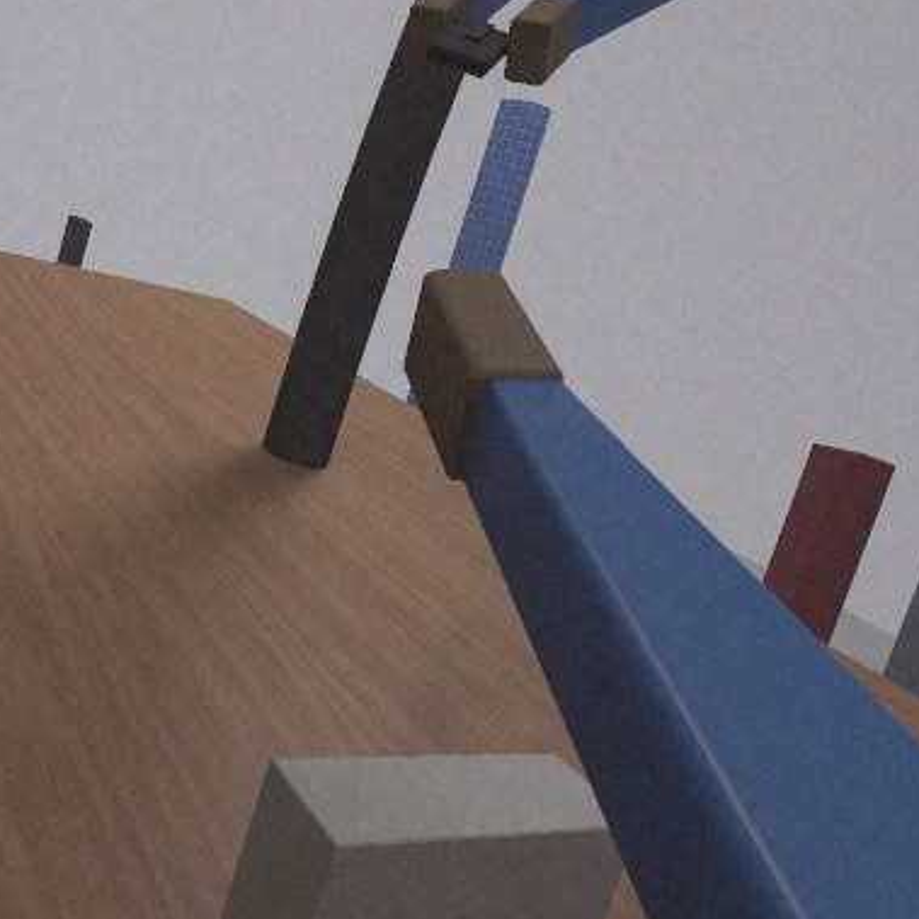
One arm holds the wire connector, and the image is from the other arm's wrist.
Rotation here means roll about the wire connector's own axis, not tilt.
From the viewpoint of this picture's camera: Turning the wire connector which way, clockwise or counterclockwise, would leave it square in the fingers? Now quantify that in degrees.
Counterclockwise, 10 degrees

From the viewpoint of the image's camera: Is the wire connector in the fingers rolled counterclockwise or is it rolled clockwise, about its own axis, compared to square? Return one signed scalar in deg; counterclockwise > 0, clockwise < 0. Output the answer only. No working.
-10
